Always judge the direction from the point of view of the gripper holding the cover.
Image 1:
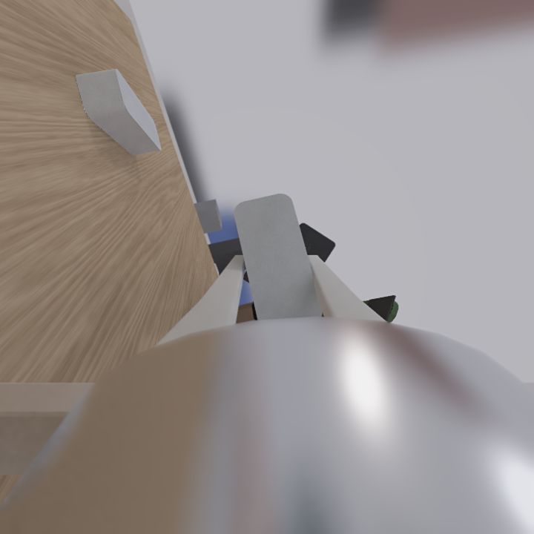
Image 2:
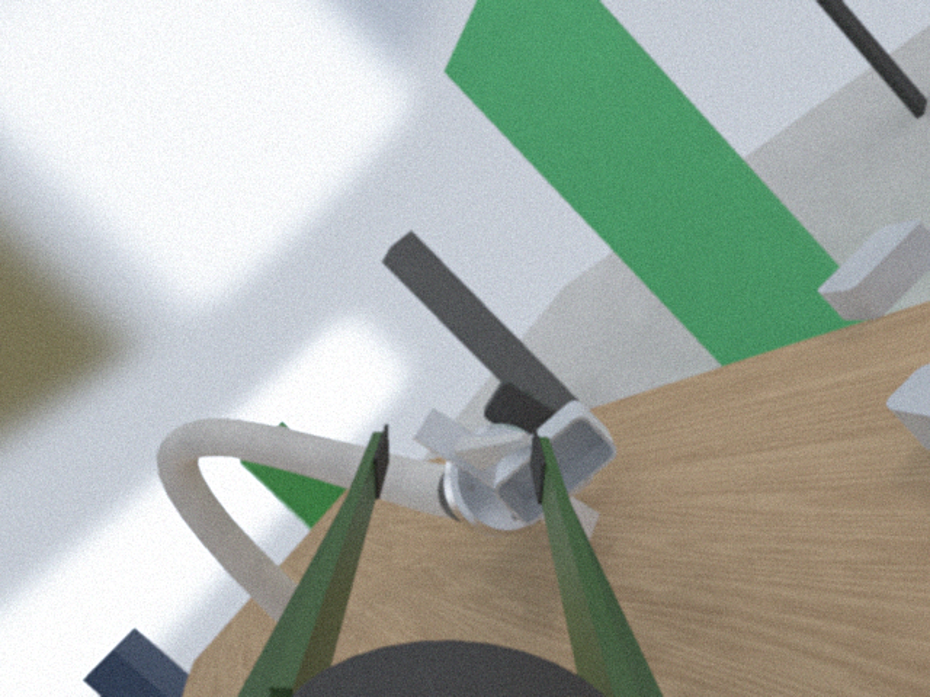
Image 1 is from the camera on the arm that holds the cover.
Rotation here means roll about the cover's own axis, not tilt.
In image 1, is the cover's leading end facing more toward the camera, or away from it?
away

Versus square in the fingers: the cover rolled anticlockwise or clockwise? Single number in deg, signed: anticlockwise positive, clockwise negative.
13.4

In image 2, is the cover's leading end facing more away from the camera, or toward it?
toward
